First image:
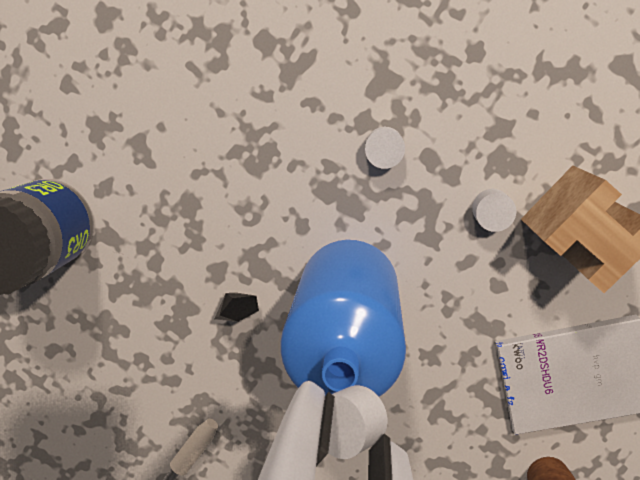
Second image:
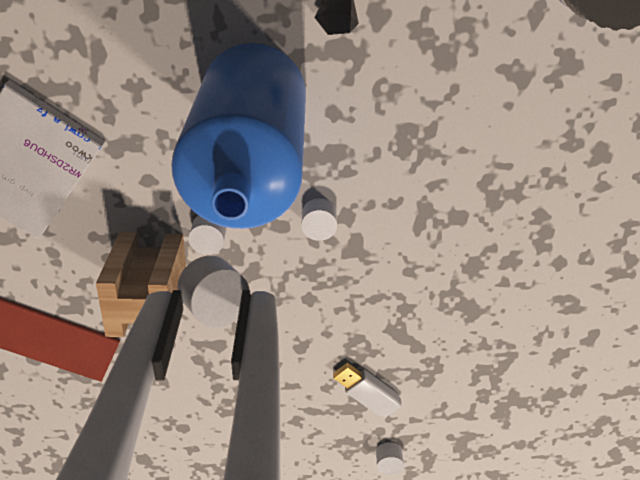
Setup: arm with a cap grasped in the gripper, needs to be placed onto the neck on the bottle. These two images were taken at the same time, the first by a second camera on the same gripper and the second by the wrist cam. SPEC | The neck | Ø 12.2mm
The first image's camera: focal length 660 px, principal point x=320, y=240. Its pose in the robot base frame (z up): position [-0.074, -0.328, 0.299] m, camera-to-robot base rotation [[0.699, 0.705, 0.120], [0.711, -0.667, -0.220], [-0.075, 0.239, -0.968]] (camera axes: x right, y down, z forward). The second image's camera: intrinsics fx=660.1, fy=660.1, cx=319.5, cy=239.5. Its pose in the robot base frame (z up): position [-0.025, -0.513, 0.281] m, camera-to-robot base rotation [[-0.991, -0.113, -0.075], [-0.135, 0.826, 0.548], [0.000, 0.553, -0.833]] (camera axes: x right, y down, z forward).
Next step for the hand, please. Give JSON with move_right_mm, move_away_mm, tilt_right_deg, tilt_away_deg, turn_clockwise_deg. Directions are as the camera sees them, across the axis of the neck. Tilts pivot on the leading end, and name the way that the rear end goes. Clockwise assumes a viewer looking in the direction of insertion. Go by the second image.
{"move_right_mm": 1.8, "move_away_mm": -8.0, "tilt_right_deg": -25, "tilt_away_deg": 20, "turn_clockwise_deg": 0}
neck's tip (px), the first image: x=339, y=375
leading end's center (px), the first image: x=361, y=415
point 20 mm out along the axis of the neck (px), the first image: x=336, y=404
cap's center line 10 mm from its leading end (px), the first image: x=342, y=425
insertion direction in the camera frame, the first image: [0.08, -0.24, 0.97]
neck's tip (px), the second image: x=230, y=204
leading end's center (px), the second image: x=205, y=283
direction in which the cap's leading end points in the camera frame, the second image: [-0.50, -0.32, 0.81]
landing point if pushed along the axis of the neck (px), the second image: x=220, y=223
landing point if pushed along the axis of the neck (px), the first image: x=362, y=367
